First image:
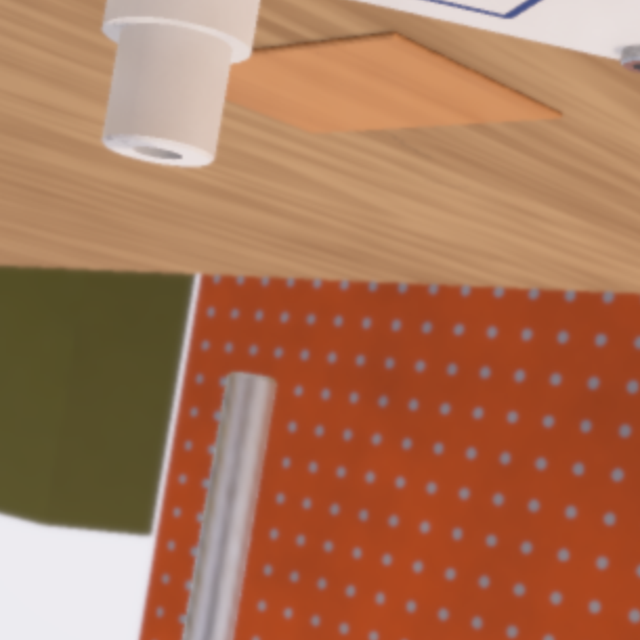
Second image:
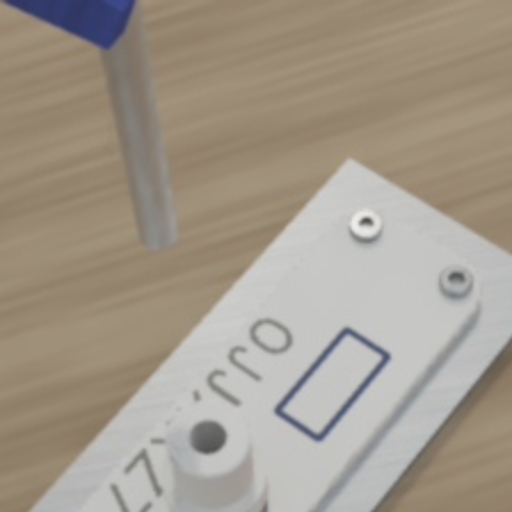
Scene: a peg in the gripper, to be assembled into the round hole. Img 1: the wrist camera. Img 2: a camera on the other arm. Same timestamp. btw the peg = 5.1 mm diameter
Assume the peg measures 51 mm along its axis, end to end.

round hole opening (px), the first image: (157, 153)
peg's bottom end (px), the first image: (252, 375)
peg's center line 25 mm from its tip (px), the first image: (210, 620)
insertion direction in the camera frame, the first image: [0.17, -0.99, -0.01]
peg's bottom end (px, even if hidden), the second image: (158, 235)
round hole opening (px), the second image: (207, 437)
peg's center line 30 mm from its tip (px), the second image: (126, 64)
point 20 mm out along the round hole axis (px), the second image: (196, 368)
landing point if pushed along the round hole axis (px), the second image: (175, 327)
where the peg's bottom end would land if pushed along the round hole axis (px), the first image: (291, 150)
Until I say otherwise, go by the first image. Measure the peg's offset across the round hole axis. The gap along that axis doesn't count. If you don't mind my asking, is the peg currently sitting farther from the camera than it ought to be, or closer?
closer
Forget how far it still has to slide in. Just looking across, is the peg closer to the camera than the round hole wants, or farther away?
closer
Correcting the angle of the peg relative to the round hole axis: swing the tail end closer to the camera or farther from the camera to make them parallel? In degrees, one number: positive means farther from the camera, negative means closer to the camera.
0.0
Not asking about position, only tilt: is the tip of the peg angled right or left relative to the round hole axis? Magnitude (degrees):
0.0 degrees
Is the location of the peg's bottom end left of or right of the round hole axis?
right
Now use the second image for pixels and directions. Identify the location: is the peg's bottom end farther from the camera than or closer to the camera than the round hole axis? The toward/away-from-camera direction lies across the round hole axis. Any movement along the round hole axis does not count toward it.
farther
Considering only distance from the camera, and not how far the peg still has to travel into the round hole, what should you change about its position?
Move it closer to the camera
